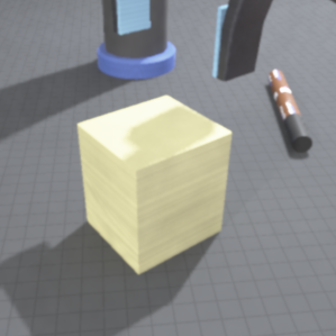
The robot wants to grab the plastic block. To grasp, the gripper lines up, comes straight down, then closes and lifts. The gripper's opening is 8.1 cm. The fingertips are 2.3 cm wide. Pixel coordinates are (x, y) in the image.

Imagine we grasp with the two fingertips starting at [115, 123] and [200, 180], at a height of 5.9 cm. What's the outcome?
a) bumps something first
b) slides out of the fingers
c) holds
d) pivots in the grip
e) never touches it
c
